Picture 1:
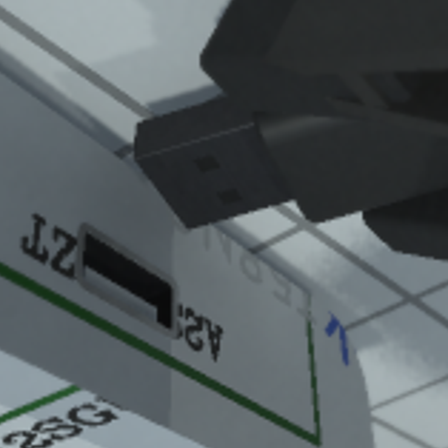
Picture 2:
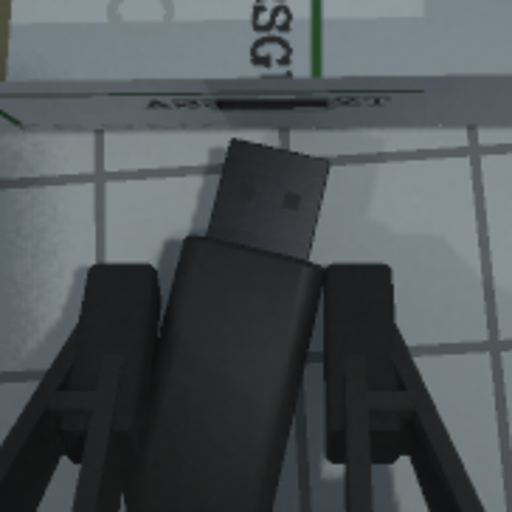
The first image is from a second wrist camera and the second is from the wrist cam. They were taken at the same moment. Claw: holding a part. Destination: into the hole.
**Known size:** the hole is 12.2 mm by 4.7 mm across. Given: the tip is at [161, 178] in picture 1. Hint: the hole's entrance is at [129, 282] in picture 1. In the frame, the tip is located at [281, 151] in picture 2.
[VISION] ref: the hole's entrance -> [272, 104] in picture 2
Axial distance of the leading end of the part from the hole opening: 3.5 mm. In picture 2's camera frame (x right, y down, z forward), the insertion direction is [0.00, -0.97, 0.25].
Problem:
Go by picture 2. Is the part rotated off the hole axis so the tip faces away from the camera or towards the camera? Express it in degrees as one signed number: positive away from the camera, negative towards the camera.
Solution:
-1

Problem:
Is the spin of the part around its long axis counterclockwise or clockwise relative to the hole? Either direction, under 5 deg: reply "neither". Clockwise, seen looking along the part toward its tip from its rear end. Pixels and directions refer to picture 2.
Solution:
neither

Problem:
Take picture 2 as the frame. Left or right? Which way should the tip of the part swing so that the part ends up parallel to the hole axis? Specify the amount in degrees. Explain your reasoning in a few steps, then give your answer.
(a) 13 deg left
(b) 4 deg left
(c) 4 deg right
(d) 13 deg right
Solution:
Tip at [281, 151]
30 mm back along its center line: [218, 411]
If it were straight, that would be at [279, 418]
The difference has a component of 61.4 px left
At about 9.02 px/mm, that's 61.4 / 9.02 = 6.8 mm
Its rear end leans asin(6.8 / 30) = 13° that way, so its tip points right
Final answer: a

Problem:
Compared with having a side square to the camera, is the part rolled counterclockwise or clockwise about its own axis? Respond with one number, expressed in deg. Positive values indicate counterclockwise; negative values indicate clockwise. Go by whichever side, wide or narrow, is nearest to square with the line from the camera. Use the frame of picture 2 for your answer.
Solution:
4

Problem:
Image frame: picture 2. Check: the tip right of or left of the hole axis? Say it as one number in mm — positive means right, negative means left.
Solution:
1.1

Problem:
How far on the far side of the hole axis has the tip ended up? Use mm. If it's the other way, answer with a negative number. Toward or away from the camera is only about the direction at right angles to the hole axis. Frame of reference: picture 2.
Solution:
9.6

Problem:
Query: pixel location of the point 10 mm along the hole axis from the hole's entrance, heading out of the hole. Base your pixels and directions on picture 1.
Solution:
[222, 241]

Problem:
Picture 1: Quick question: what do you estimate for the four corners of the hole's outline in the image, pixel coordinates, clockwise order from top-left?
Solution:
[84, 230], [173, 286], [172, 331], [80, 278]

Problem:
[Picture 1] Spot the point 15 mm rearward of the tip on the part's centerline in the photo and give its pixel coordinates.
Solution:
[311, 134]

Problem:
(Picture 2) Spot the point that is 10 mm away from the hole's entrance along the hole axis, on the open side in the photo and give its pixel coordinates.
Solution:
[271, 195]

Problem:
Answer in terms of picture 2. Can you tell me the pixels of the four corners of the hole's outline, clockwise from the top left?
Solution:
[213, 100], [327, 98], [328, 108], [219, 109]

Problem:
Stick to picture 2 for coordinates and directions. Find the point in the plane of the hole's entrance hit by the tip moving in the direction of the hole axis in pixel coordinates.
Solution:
[281, 122]

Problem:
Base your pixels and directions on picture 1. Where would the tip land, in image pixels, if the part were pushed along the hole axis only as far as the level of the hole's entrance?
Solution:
[132, 192]

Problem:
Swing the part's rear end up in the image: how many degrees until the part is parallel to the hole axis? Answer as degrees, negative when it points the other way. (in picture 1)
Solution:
8

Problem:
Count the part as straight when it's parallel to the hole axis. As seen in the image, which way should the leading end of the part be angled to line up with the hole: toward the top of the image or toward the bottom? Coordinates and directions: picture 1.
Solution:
bottom
